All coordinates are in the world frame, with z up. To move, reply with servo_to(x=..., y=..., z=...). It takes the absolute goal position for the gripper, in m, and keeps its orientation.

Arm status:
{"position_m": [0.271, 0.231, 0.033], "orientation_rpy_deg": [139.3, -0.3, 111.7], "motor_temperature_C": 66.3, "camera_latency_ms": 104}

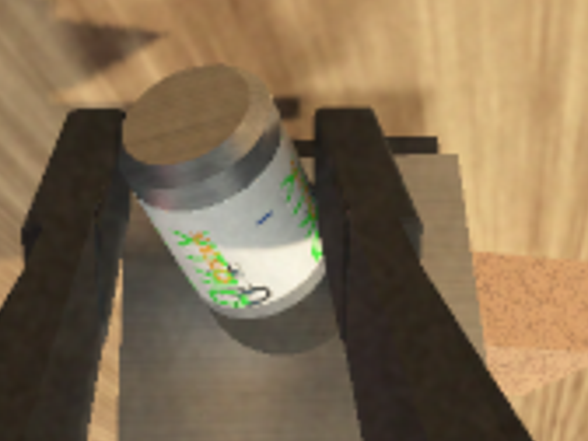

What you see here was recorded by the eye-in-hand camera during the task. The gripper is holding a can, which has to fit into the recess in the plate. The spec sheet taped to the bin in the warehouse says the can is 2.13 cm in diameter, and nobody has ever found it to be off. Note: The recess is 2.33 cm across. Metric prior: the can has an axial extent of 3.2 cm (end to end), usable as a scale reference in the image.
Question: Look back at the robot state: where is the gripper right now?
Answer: [0.271, 0.231, 0.033]
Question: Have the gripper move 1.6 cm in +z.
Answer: servo_to(x=0.271, y=0.231, z=0.049)
